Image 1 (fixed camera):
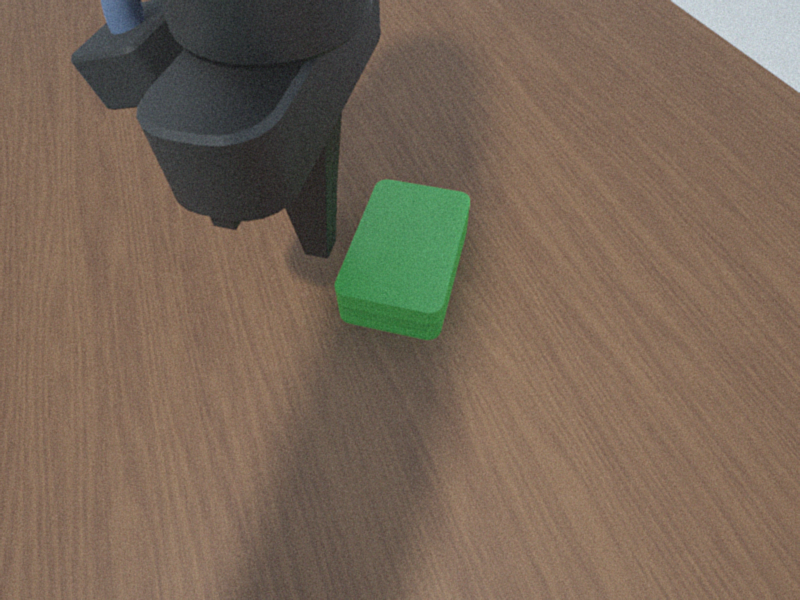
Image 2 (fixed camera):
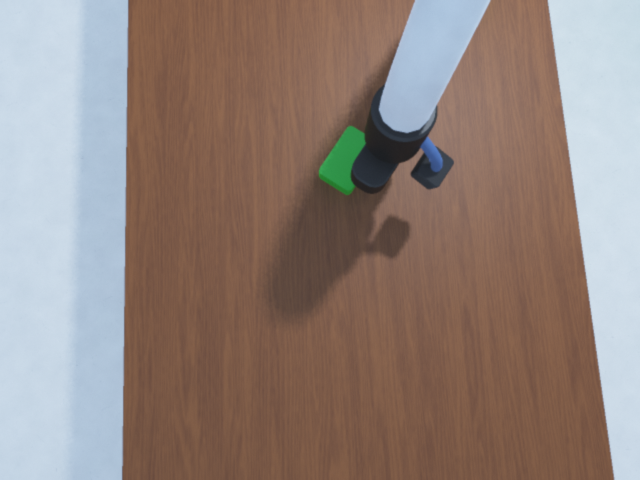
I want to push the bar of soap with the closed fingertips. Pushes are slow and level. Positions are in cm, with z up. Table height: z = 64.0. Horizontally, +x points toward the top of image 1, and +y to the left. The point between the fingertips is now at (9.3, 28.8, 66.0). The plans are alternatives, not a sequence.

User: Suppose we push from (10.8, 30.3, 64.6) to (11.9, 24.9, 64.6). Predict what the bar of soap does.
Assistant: It slides, and turns clockwise by about 25° (seen from above).

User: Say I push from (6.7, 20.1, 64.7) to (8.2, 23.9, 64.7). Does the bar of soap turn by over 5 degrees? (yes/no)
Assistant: yes

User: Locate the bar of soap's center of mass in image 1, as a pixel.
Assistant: (406, 255)

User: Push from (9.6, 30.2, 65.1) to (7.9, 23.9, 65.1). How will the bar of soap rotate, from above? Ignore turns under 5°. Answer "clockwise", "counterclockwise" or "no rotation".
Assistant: counterclockwise

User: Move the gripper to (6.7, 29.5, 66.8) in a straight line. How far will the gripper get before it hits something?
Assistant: All the way

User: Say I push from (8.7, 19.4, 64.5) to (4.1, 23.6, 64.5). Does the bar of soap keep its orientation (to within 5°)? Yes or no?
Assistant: No

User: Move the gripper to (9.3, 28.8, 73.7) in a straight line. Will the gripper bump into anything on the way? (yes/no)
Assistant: no

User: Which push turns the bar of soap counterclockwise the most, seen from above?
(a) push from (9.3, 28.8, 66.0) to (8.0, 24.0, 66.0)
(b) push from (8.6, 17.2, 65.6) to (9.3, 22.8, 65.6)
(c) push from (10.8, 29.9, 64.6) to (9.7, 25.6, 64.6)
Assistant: (a)

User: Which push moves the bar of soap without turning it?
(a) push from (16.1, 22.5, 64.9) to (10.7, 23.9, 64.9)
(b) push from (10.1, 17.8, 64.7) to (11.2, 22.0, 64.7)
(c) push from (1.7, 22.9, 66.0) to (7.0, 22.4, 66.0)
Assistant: (a)

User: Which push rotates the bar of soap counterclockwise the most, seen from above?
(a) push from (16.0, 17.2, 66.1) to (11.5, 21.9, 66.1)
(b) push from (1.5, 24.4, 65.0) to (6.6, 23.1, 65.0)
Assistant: (b)
